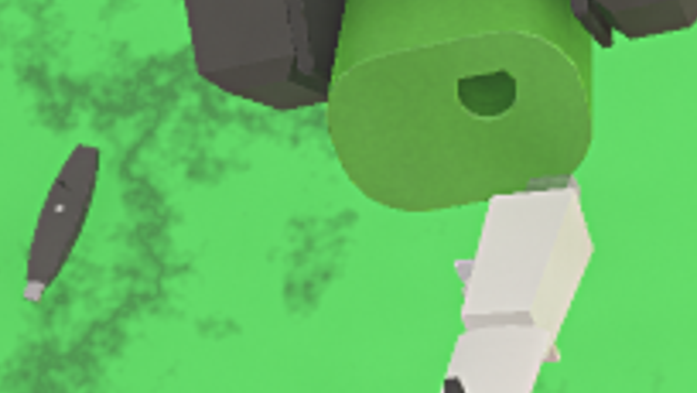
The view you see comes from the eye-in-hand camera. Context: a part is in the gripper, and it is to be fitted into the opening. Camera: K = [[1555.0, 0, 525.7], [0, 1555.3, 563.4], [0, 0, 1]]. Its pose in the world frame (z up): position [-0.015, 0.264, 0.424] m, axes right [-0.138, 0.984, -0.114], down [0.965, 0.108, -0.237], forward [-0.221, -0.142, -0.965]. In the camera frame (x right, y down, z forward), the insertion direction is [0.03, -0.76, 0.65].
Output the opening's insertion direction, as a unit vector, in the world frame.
[-0.88, -0.15, -0.45]

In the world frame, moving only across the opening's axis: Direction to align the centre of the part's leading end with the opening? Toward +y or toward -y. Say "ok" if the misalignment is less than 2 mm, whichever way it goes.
-y

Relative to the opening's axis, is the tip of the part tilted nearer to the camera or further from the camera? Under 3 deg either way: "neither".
neither

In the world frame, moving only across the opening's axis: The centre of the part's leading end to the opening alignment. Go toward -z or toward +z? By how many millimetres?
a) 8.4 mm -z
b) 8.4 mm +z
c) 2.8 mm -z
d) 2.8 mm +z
b

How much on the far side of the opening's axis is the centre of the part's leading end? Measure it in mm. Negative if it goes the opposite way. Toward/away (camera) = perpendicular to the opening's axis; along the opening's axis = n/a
8.4

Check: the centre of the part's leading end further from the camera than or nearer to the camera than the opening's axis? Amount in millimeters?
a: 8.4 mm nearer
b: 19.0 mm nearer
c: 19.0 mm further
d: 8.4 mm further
d

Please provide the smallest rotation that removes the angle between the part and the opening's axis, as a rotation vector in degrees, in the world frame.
[-5, -1, 10]

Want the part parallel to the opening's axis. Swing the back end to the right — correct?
Yes

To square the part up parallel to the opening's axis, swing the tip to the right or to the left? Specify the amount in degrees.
11 deg left

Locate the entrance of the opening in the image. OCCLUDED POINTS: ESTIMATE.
(486, 92)

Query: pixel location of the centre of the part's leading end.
(554, 187)

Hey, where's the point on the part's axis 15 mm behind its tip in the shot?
(520, 288)

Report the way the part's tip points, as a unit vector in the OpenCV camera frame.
[0.22, -0.76, 0.61]

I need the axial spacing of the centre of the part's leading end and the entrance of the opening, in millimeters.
2.7

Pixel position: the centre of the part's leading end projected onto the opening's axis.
(485, 108)

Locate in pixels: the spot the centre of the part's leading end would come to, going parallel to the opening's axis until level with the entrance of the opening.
(555, 171)

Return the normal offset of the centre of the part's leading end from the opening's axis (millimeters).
10.9
